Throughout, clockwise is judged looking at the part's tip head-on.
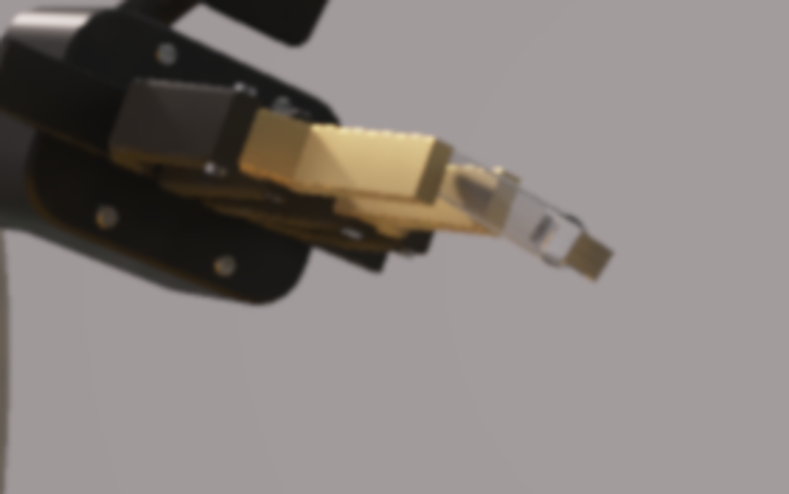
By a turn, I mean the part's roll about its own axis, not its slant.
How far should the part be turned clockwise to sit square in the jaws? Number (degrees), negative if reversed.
-7.2
